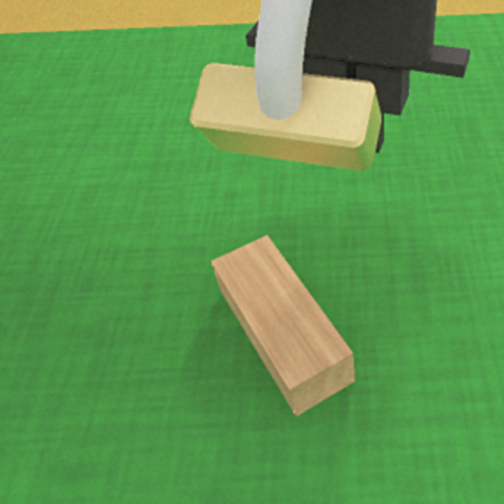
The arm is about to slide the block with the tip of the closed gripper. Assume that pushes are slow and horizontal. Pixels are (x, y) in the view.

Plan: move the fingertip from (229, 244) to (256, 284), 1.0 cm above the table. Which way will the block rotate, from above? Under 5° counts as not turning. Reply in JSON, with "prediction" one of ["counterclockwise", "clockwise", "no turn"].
{"prediction": "no turn"}
